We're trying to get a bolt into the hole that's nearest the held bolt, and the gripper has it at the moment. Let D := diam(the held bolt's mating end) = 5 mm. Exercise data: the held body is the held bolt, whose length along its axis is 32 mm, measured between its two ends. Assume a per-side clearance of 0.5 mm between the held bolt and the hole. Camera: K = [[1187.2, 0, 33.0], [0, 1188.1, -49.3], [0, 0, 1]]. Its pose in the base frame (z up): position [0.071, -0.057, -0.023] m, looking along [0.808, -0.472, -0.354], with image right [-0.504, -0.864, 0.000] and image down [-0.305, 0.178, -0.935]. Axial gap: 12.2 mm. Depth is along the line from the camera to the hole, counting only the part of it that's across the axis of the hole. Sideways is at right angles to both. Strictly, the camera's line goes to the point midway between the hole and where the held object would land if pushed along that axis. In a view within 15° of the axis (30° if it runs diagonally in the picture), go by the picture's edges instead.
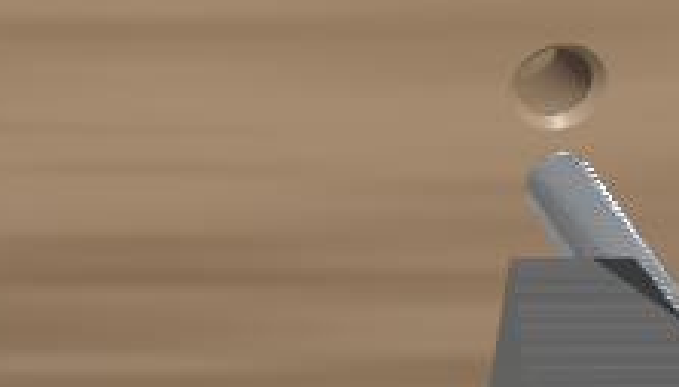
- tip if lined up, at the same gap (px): [629, 167]
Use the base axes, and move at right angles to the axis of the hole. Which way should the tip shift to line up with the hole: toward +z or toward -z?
+z
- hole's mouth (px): [558, 87]
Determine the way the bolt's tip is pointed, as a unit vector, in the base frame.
[0.77, -0.62, -0.10]
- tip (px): [559, 183]
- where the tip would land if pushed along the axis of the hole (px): [497, 101]
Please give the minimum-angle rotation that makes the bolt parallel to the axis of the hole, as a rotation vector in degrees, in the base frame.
[-3, -5, 9]
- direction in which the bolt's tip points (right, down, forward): [0.15, -0.25, 0.96]
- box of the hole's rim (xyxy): [520, 53, 596, 120]
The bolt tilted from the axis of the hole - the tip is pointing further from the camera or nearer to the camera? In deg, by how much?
10° further
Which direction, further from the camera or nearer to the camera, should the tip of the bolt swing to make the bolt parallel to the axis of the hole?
nearer
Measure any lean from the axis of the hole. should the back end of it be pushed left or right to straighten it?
right
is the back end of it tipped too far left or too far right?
left
